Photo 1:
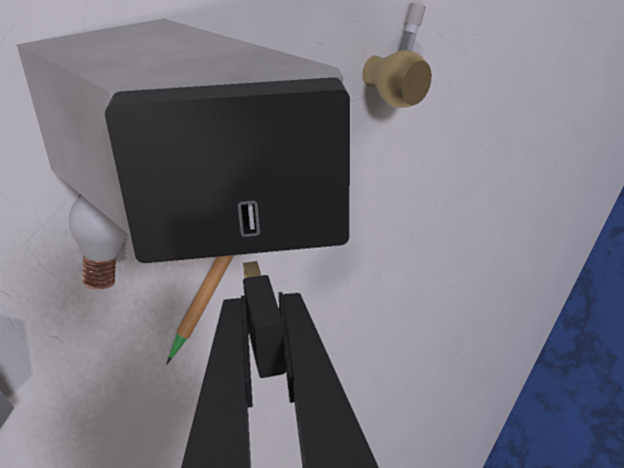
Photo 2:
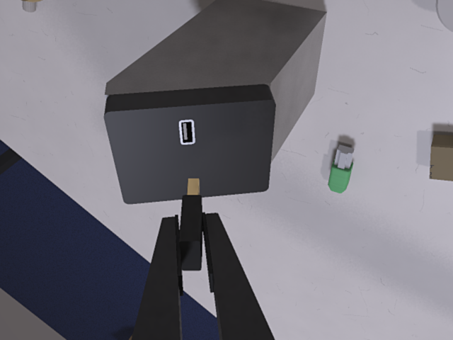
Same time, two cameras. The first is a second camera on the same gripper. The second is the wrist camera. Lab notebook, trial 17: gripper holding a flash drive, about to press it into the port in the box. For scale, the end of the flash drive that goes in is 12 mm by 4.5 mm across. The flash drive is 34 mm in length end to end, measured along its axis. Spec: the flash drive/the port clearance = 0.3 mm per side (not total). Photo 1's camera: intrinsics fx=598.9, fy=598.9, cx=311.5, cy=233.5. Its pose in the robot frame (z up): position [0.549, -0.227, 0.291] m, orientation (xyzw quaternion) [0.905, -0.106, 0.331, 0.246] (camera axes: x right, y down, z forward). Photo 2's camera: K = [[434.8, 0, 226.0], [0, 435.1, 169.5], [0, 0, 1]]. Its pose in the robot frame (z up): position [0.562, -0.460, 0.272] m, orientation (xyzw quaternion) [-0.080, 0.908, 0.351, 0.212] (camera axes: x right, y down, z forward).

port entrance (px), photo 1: (248, 219)
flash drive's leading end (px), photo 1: (251, 277)
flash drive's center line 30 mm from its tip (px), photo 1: (268, 340)
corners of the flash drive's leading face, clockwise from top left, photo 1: (242, 262), (257, 260), (259, 292), (245, 294)
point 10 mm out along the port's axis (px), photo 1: (250, 233)
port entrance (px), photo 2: (187, 132)
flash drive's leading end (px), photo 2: (194, 188)
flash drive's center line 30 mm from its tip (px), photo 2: (191, 246)
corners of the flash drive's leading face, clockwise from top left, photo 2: (187, 178), (199, 178), (200, 198), (189, 198)
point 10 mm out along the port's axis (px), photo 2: (188, 145)
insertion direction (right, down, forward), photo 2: [-0.13, -0.67, 0.73]
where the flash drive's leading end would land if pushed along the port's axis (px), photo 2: (188, 133)
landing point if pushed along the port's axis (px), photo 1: (247, 217)
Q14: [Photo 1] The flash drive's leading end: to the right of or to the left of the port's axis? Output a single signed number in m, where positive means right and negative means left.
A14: -0.001
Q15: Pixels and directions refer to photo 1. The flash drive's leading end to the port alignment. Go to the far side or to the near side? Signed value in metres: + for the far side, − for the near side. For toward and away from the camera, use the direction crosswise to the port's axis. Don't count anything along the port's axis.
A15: 0.001
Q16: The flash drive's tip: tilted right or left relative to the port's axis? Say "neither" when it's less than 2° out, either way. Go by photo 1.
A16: left
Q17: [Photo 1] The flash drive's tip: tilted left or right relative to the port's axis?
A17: left
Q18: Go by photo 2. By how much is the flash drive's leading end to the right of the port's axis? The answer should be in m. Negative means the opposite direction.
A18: 0.001
